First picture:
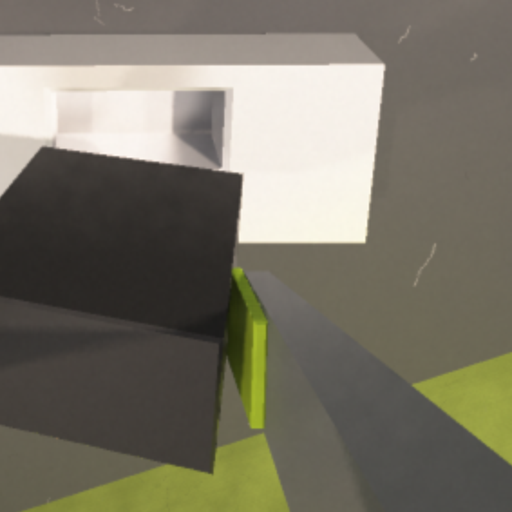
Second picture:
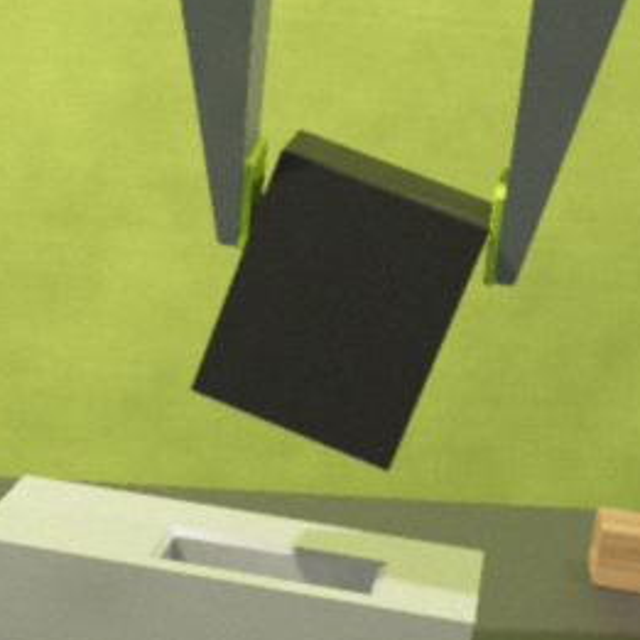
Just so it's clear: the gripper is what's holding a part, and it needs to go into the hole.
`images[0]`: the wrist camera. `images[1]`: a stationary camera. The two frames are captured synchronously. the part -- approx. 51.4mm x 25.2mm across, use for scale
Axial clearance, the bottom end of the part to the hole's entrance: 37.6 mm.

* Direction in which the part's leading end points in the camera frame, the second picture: [-0.28, 0.88, 0.38]
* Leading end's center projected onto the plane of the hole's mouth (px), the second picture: (277, 560)
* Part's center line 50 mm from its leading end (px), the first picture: (88, 325)

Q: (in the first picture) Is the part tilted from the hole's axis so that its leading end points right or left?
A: Right

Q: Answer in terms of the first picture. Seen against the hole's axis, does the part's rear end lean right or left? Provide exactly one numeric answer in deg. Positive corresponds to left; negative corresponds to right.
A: 13

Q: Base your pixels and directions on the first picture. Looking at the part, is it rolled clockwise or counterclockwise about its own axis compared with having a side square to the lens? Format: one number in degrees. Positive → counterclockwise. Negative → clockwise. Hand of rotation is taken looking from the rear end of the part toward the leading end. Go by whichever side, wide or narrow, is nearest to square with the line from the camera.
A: 18
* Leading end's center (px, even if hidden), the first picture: (137, 204)
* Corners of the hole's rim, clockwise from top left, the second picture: (175, 527), (379, 562), (370, 593), (157, 556)

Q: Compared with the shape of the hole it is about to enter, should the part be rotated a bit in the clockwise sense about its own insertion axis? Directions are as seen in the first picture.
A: No

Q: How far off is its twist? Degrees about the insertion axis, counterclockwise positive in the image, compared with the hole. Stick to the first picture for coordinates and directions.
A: -2
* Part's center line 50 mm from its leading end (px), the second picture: (369, 233)
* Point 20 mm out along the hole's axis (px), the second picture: (279, 483)

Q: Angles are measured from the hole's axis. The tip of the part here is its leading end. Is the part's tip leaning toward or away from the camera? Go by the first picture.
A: It's leaning away from the camera.

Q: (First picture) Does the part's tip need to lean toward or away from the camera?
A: It needs to lean toward the camera.
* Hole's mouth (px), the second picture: (269, 559)
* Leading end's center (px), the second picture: (296, 416)
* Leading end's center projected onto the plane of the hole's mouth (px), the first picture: (131, 134)
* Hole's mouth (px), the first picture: (138, 134)

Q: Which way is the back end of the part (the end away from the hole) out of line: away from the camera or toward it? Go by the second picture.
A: Toward it

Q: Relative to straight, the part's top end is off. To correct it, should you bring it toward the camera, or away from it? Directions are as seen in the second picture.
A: away
